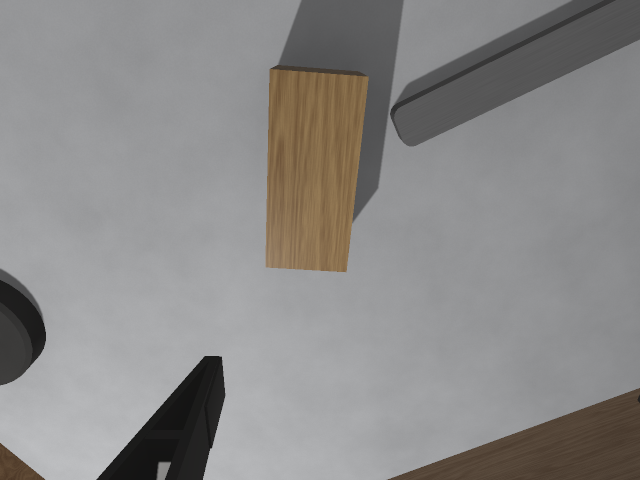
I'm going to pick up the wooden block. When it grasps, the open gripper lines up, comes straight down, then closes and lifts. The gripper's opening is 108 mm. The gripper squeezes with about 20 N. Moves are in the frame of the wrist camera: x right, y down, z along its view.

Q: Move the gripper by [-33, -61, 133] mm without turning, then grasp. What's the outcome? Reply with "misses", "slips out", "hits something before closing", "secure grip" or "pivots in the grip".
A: secure grip

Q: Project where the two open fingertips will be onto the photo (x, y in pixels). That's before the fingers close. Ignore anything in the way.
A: [220, 192] and [408, 196]

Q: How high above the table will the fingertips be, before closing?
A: 32 mm

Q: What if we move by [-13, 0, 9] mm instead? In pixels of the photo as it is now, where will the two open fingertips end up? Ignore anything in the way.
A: [182, 365] and [572, 370]

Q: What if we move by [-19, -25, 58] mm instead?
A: [209, 265] and [484, 269]
